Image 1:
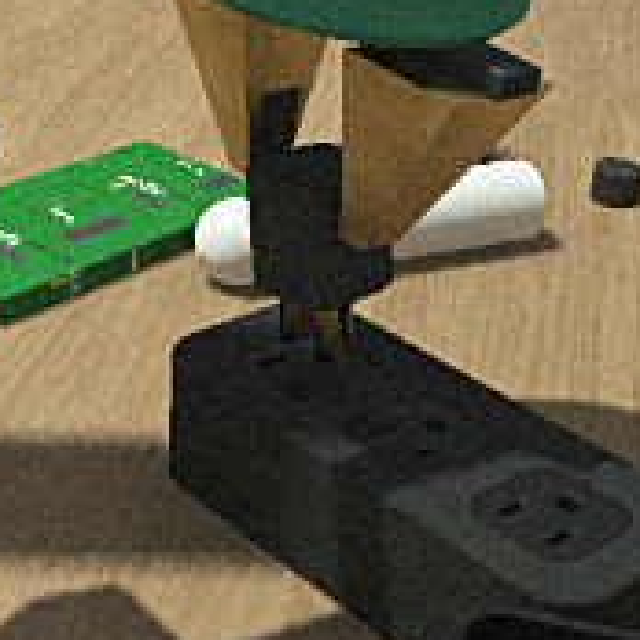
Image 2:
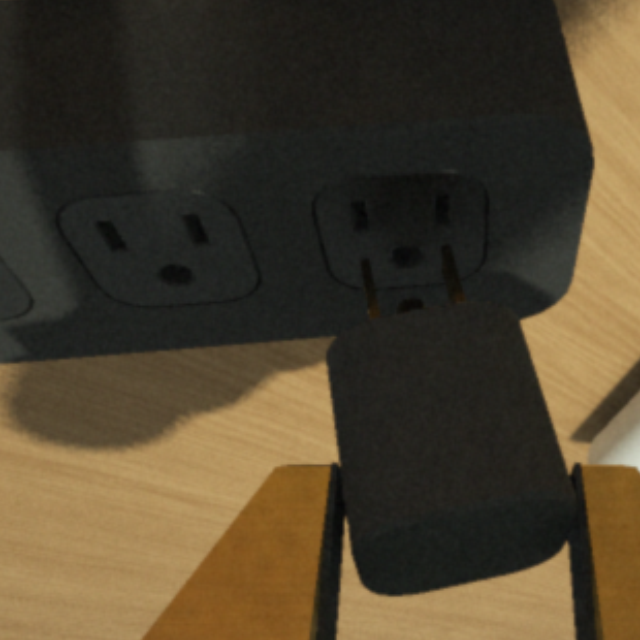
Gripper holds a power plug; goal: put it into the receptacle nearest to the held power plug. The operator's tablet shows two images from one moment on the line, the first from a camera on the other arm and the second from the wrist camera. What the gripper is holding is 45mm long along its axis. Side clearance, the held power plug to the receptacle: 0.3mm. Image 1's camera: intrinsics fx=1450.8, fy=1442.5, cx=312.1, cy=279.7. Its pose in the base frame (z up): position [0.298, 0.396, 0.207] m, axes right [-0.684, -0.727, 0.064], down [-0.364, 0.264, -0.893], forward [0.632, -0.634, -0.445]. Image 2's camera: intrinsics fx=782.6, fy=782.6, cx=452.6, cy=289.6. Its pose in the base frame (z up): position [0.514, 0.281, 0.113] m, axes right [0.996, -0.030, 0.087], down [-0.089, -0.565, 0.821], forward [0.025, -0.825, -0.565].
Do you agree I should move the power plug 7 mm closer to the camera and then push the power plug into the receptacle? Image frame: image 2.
No. Swing the power plug's back end 6.8 degrees left and 3.2 degrees farther from the camera, pivoting on its leading end. Then make that move, and push it straight in.

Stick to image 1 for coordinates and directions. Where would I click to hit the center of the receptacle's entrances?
[305, 365]

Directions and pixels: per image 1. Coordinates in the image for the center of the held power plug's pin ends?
[327, 340]

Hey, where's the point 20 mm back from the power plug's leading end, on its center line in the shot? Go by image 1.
[322, 264]

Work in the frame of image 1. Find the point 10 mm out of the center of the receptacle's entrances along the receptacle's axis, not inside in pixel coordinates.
[307, 328]

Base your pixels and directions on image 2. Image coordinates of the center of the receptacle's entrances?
[403, 235]

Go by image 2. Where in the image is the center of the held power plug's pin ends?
[408, 283]

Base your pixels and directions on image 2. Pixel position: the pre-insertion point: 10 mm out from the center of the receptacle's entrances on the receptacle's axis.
[407, 286]

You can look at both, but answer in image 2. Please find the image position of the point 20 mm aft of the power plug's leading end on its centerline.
[431, 387]

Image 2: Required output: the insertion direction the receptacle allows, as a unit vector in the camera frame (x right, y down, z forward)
[-0.09, -0.82, 0.56]

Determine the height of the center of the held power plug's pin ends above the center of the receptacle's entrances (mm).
5

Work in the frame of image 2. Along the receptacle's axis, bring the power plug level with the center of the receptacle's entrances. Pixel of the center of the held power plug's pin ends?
[406, 260]

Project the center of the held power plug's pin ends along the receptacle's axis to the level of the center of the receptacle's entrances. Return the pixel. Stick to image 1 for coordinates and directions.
[325, 357]

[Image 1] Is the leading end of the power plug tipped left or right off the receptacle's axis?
Right

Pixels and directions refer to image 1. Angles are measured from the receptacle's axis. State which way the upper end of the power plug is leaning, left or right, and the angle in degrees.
Left, 7.0 degrees

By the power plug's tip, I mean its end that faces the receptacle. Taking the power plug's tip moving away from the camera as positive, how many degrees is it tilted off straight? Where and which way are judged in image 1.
-2.8°
